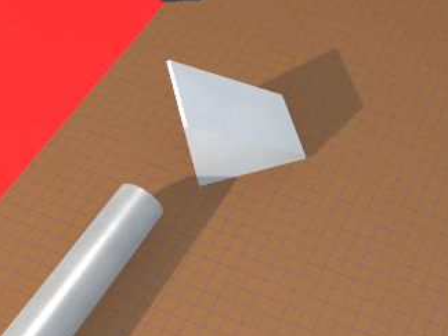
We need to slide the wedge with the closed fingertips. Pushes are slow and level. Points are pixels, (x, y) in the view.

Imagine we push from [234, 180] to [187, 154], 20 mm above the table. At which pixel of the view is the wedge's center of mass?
[223, 124]

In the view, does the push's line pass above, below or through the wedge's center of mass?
Below it

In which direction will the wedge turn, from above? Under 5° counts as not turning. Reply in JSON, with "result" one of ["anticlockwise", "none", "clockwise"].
{"result": "clockwise"}
